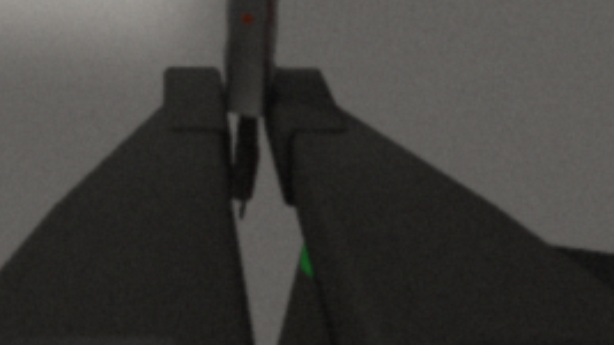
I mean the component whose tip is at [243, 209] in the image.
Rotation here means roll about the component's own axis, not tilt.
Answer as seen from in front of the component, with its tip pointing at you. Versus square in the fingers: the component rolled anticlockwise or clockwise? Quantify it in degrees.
Anticlockwise, 13°
